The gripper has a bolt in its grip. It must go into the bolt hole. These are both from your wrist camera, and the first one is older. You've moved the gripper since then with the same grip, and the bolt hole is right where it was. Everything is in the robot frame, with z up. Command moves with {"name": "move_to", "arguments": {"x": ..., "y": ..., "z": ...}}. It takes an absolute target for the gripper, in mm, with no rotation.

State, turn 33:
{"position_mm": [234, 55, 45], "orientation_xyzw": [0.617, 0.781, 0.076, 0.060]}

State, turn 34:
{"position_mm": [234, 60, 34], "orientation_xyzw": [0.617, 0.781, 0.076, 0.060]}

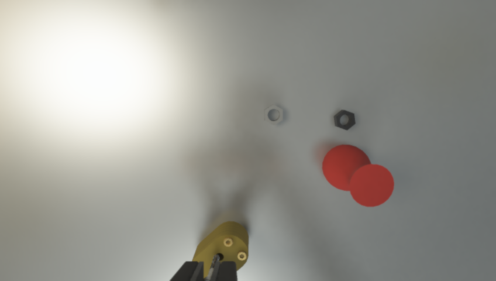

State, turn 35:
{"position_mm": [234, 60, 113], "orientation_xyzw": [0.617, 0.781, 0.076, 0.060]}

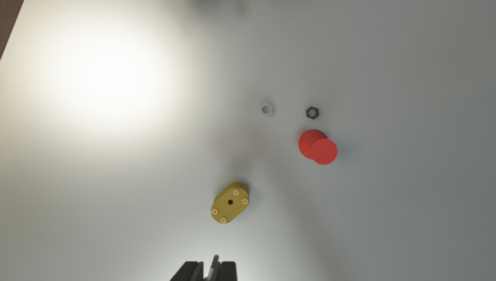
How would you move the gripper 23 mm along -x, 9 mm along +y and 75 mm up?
{"name": "move_to", "arguments": {"x": 211, "y": 69, "z": 188}}
